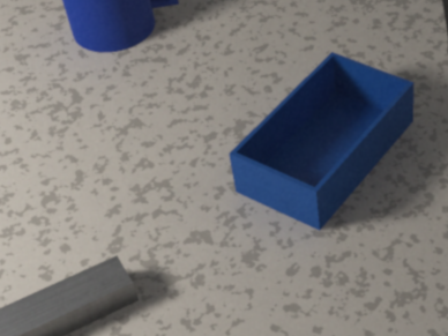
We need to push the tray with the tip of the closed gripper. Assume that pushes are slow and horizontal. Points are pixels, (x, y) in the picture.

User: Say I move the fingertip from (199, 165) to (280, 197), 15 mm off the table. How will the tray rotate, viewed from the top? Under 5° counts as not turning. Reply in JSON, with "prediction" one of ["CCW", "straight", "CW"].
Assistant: {"prediction": "CCW"}
